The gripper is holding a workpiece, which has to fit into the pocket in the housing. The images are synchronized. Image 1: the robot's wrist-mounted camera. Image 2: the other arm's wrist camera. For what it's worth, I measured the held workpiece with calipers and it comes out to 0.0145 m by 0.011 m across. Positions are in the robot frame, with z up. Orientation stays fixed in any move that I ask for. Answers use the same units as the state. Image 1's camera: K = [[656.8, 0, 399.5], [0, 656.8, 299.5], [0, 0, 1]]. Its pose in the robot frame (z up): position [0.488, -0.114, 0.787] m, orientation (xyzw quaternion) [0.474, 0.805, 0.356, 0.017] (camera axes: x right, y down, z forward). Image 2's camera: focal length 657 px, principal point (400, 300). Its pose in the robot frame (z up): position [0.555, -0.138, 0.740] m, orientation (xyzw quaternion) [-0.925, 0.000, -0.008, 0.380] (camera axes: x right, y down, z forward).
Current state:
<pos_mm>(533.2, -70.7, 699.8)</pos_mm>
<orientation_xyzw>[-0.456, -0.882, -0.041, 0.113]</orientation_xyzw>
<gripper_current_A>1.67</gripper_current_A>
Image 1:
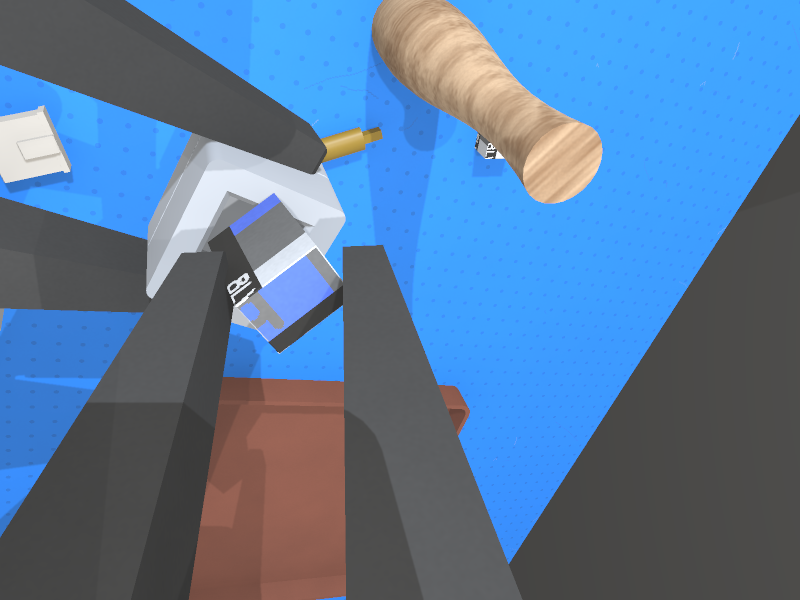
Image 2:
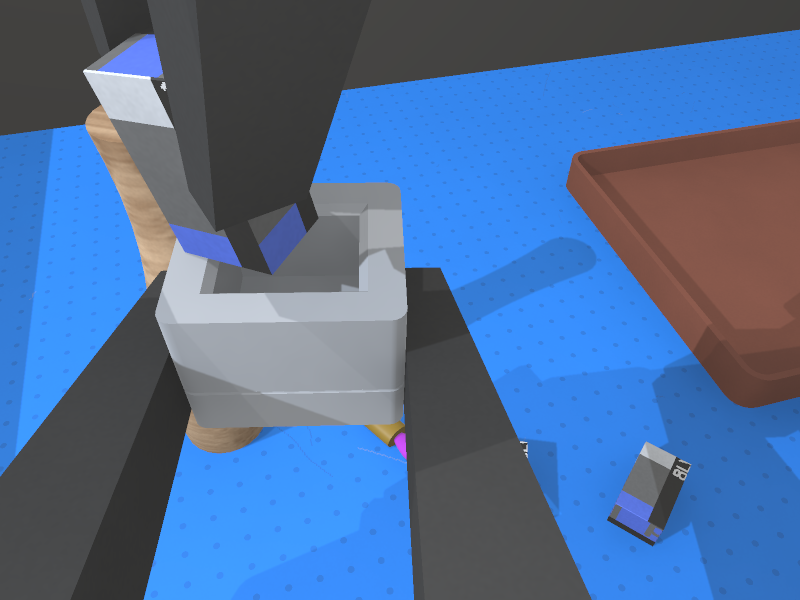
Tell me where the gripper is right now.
(533.2, -70.7, 699.8)
